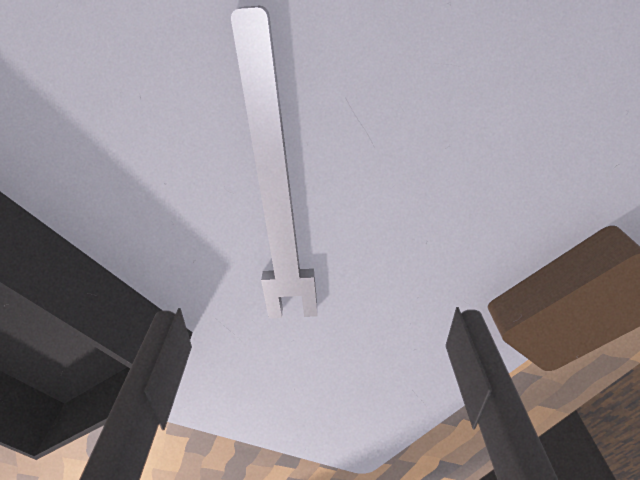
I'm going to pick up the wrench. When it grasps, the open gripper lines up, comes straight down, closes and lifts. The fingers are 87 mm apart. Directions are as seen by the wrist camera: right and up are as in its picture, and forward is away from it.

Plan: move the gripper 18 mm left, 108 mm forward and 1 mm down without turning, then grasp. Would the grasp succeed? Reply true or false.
true

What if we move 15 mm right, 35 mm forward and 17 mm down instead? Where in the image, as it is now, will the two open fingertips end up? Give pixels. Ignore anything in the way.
(251, 349) and (458, 348)

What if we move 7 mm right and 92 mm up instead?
(209, 48) and (472, 47)

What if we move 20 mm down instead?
(186, 388) and (450, 387)

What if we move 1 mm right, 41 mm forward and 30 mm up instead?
(222, 237) and (421, 236)
